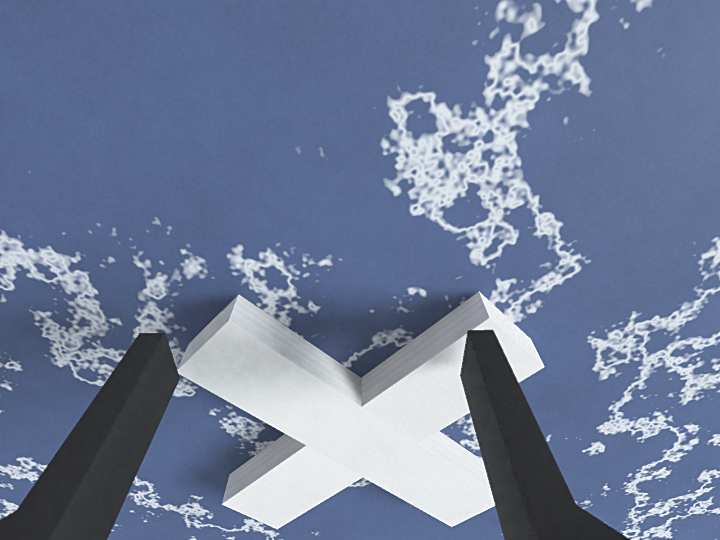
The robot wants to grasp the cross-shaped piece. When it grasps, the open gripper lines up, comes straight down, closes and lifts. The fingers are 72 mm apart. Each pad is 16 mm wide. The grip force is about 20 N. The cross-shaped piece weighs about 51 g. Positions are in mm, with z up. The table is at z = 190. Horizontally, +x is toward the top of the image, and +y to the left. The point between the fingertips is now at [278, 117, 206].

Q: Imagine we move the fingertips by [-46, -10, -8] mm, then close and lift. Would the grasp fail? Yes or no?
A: No

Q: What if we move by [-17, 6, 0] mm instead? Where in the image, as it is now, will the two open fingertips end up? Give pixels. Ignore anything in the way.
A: [166, 403] and [433, 401]

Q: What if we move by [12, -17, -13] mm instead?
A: [244, 288] and [522, 285]
